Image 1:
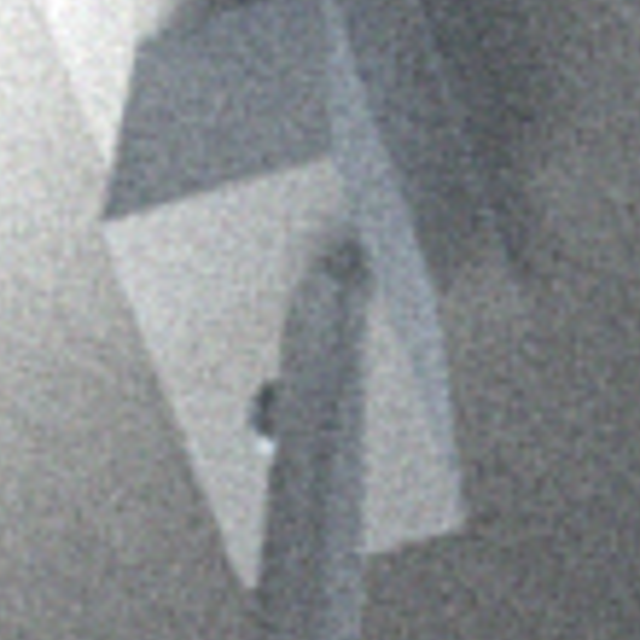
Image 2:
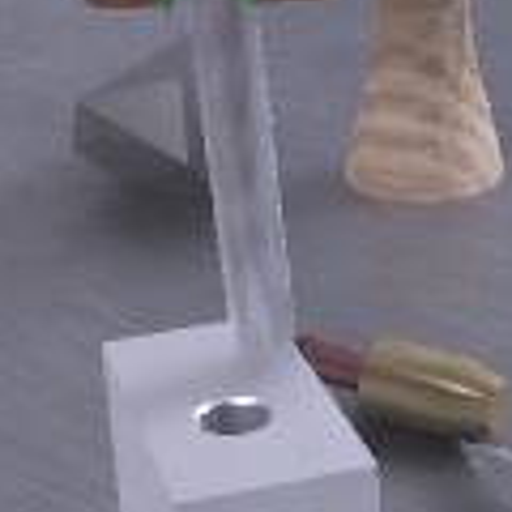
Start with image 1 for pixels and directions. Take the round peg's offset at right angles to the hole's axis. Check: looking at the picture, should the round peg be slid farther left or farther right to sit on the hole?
Farther left

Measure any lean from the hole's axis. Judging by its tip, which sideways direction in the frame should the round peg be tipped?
Left

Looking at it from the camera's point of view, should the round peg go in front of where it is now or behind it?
behind

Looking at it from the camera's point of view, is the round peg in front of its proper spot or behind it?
front

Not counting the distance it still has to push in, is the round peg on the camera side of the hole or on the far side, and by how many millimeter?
On the camera side, 11.9 mm.
